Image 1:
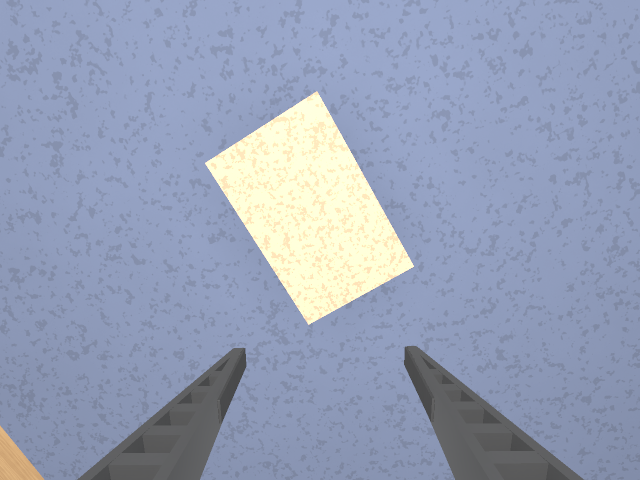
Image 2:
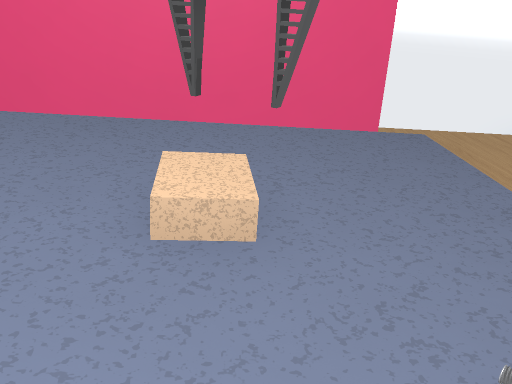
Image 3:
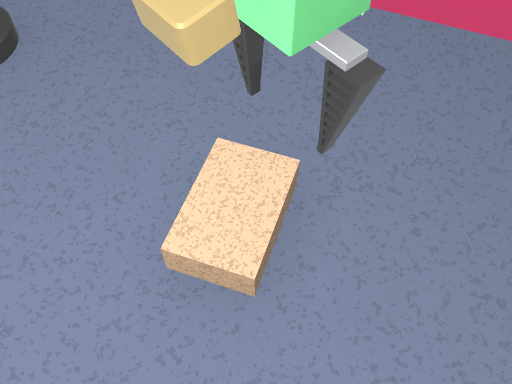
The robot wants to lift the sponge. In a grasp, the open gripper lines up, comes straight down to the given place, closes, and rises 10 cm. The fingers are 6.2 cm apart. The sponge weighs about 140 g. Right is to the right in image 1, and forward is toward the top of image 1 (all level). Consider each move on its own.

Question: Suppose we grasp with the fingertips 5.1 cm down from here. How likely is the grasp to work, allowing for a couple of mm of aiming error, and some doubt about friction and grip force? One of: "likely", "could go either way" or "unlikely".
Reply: unlikely

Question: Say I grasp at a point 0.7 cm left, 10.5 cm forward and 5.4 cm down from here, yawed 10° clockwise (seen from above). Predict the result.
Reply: It slips out as the fingers close.

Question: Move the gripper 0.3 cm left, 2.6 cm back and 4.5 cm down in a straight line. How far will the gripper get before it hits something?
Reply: All the way

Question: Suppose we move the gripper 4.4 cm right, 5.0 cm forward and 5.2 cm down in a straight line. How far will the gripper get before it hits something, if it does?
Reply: About 6.7 cm

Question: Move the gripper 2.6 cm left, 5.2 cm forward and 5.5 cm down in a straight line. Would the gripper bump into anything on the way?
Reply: Yes

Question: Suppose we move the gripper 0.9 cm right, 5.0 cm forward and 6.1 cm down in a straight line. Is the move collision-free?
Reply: No
